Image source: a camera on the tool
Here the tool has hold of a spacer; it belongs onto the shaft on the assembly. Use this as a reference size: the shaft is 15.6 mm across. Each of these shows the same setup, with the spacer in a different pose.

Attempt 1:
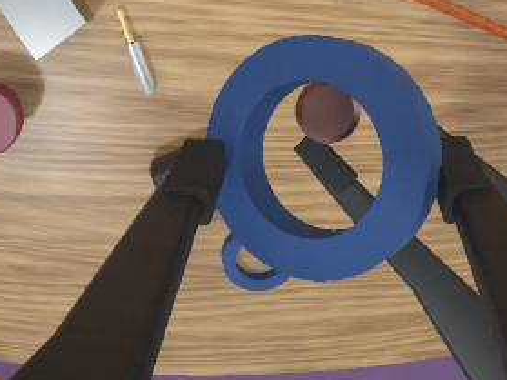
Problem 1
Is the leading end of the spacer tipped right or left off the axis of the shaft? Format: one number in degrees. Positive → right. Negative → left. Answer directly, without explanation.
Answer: 26.4
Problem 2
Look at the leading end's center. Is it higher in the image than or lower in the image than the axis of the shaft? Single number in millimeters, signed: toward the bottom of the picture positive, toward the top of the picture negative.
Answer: 6
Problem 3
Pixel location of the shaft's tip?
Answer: (328, 111)
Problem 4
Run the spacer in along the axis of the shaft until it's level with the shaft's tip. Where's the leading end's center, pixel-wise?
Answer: (327, 138)
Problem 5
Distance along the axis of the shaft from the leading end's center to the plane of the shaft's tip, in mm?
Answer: Can't tell exactly when looking along the axis: probably 30 to 45 mm. A look from the side would help.

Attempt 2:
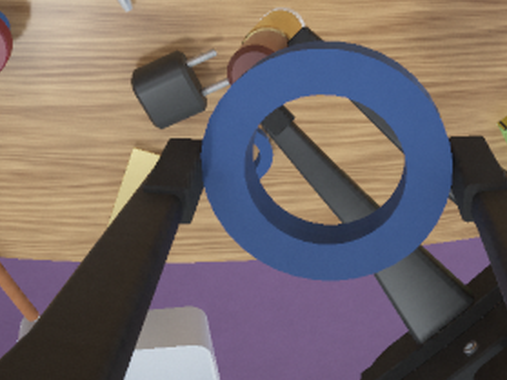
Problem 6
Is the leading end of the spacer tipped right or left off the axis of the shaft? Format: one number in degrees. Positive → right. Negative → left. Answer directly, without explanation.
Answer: 4.0
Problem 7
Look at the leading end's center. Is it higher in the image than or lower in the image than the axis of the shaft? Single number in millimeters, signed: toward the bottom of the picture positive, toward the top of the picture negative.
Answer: 3
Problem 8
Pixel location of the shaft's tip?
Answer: (255, 74)
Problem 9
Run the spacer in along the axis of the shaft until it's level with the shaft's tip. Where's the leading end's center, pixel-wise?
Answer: (330, 88)
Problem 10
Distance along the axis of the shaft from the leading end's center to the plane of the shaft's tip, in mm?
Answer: Can't tell exactly when looking along the axis: probably 47 to 64 mm. A look from the side would help.

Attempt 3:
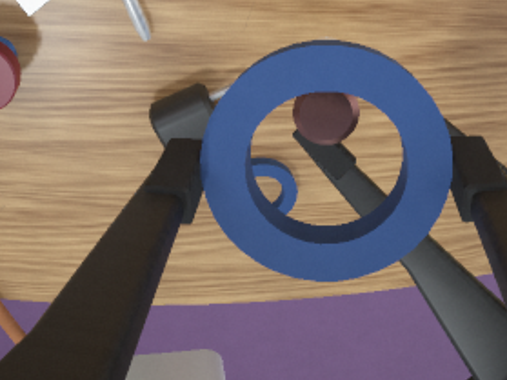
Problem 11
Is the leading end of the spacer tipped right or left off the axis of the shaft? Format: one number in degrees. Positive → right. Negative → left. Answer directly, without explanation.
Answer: 0.0
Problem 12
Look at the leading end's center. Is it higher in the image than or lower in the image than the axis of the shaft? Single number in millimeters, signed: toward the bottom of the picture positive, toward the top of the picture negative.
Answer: 0
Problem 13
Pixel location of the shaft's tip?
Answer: (326, 114)
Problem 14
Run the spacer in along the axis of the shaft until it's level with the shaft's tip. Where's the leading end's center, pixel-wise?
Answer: (326, 114)
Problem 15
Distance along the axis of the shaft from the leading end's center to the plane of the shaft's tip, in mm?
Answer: Can't tell exactly when looking along the axis: probably 28 to 43 mm. A look from the side would help.

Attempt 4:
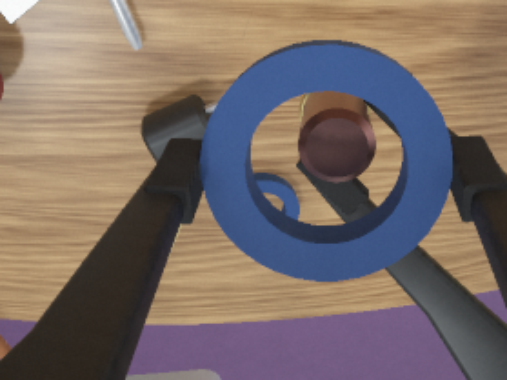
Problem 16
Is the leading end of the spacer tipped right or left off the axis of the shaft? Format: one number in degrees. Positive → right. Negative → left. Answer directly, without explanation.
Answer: 0.0
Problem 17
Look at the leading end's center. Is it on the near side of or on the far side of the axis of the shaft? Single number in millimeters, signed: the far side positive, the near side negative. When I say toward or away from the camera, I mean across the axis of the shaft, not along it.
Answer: -2
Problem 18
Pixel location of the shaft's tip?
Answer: (337, 148)
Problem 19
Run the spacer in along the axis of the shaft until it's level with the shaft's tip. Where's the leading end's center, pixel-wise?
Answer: (326, 139)
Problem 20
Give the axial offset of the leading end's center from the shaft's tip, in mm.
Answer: 11

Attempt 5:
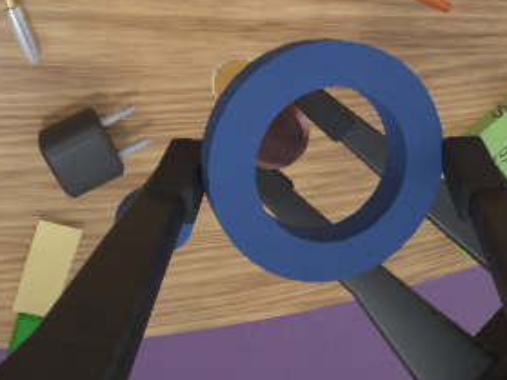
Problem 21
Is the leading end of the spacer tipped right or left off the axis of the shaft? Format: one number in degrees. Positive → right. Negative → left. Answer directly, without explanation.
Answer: -6.7
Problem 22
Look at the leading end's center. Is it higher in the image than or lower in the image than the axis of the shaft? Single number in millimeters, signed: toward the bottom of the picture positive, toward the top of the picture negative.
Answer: -1
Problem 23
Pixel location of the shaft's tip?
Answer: (275, 136)
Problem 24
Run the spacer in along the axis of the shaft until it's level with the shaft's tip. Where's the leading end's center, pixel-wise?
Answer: (294, 129)
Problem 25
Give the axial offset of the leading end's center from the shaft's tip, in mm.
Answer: 22

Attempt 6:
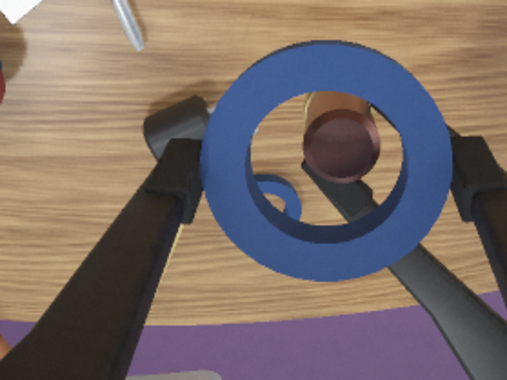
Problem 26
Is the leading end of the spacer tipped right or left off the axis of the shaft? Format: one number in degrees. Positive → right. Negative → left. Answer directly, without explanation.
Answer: 0.0
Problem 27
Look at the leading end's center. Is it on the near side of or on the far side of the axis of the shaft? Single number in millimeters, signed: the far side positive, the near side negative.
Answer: -2
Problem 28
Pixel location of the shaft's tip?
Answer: (342, 148)
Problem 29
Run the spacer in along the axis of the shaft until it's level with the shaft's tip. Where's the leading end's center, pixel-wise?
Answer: (326, 139)
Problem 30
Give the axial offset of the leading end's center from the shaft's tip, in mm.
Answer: 11

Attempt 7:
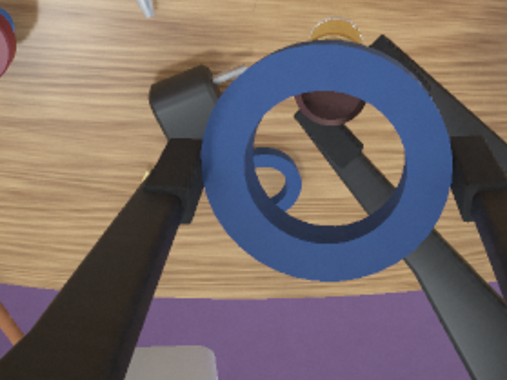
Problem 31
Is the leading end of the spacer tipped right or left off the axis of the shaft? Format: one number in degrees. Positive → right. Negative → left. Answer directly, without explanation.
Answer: 2.8
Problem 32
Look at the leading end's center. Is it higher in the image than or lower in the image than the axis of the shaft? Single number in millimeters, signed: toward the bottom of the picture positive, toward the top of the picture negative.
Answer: 9
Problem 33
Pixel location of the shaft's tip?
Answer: (330, 90)
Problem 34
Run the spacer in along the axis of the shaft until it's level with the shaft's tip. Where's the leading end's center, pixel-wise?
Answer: (330, 131)
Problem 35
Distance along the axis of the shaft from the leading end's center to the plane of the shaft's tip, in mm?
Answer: Can't tell exactly when looking along the axis: probably 13 to 26 mm. A look from the side would help.

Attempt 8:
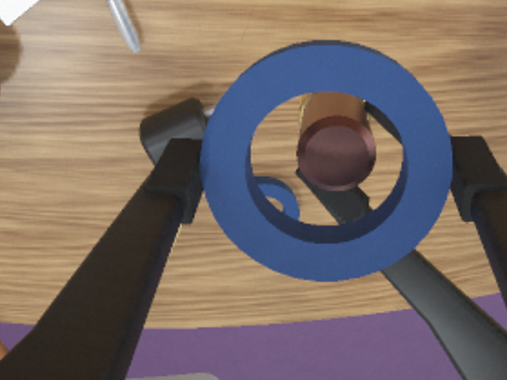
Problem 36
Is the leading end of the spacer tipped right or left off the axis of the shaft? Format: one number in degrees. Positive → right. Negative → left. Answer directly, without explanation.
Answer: 0.1
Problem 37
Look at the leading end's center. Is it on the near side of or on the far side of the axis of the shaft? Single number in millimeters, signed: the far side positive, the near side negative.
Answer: -3
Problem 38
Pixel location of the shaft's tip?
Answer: (336, 156)
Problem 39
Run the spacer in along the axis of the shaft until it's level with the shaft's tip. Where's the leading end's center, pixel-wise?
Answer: (326, 144)
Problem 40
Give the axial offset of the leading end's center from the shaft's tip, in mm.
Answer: 8
